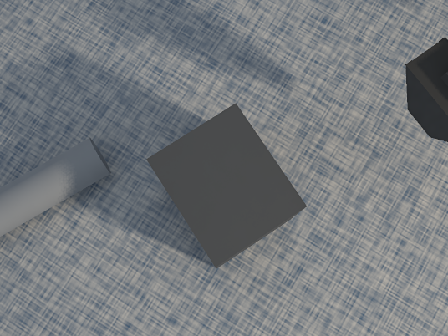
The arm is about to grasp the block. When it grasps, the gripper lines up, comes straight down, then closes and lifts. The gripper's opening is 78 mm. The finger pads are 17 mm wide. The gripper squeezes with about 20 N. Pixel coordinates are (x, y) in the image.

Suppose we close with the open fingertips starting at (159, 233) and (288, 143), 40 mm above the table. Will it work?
Yes.
